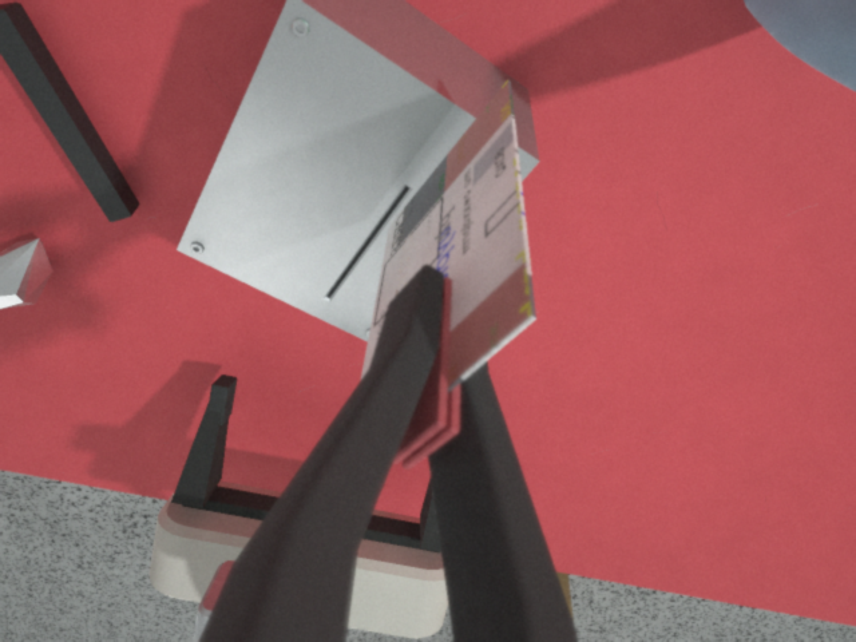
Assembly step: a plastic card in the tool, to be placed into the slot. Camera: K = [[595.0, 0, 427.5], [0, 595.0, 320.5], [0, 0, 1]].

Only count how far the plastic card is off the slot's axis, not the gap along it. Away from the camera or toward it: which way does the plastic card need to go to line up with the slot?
away
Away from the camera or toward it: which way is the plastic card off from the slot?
toward
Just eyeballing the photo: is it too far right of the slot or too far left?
It's too far right.
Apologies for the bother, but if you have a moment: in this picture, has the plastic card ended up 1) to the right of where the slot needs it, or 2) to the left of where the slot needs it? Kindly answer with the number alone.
1
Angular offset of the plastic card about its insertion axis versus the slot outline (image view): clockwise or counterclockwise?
clockwise
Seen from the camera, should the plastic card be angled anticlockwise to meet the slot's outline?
Yes
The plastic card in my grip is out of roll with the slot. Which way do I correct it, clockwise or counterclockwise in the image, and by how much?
Counterclockwise, by 2.2°.
